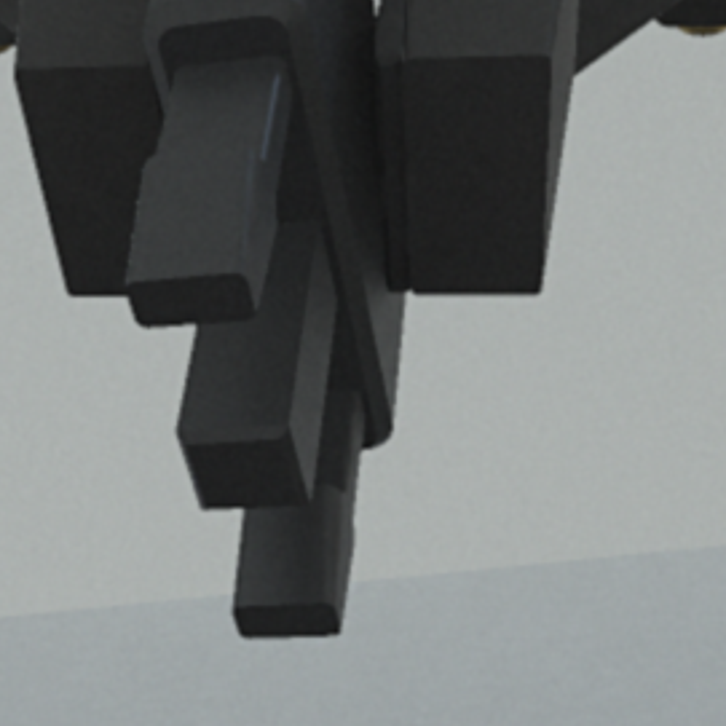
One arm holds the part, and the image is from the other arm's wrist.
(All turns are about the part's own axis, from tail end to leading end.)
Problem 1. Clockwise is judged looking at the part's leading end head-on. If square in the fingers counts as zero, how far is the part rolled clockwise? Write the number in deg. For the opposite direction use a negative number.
-7
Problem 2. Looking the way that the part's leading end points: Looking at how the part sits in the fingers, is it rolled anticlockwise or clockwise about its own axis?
clockwise
